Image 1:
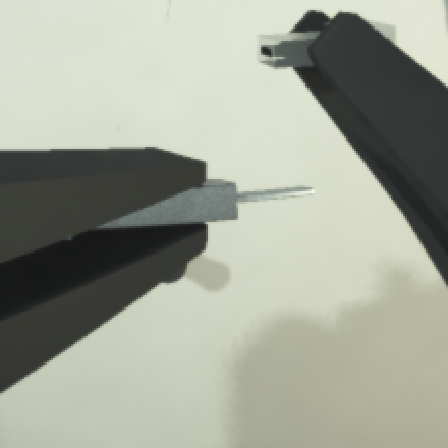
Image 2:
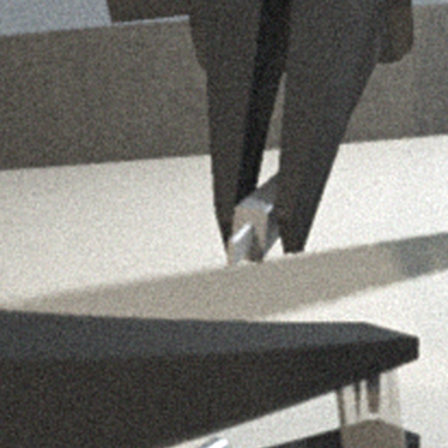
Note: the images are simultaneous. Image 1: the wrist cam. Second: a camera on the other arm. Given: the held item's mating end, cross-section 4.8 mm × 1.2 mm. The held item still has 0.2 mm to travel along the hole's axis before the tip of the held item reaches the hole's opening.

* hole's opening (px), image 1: (265, 51)
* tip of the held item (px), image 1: (307, 190)
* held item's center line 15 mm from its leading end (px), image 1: (219, 199)
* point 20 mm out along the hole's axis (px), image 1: (157, 57)
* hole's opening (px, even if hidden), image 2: (374, 359)
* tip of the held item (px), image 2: (230, 255)
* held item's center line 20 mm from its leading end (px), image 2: (255, 226)
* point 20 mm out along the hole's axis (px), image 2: (376, 316)
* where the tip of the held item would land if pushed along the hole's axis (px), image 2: (230, 255)
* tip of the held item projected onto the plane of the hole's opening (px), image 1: (308, 190)
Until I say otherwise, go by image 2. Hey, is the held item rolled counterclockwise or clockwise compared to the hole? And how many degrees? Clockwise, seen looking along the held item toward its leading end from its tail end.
14° counterclockwise
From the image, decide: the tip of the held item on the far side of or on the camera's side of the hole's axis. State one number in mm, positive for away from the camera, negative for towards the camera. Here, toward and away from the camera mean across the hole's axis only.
-8.8
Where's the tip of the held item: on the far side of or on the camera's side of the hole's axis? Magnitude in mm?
8.8 mm to the camera's side
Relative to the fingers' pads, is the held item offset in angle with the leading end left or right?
left
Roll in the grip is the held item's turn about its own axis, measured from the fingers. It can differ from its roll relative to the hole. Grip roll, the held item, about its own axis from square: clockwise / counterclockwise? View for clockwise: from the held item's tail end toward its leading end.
counterclockwise
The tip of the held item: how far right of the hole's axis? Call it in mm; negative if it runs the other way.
-26.0
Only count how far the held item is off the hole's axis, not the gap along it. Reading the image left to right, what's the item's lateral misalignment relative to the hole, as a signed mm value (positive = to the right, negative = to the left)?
-26.0 mm
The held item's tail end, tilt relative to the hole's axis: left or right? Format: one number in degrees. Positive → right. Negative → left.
2
